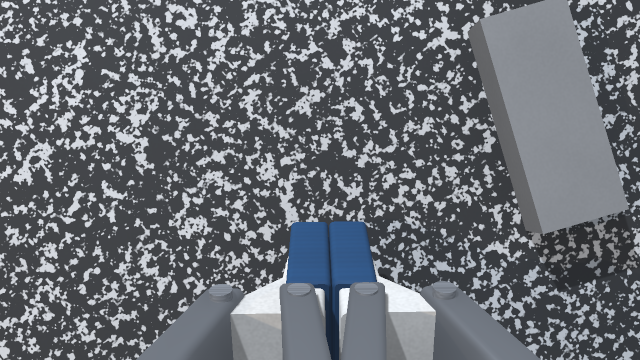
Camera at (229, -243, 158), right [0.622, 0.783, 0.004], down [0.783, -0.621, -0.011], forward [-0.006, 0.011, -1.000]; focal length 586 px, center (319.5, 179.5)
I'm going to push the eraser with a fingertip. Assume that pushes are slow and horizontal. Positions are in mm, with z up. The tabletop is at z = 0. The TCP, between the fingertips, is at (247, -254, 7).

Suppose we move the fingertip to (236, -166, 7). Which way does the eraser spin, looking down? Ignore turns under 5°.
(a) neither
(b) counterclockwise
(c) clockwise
c
